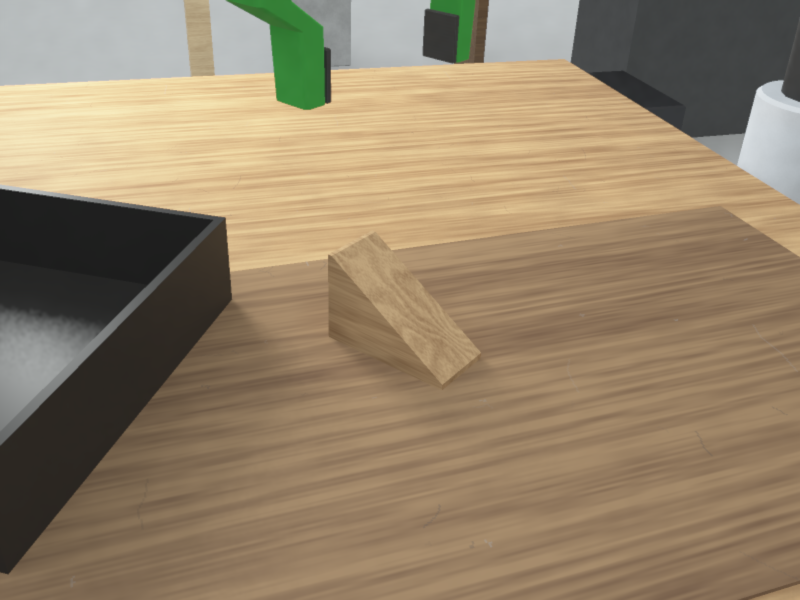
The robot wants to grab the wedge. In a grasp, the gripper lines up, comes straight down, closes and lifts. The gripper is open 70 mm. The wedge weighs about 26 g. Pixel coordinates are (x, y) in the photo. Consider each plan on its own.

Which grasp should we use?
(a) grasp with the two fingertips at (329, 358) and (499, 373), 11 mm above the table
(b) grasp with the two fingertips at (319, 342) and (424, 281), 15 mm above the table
(b)

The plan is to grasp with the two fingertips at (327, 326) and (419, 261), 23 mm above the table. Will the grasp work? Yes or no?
Yes

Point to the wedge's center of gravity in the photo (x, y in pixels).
(388, 312)
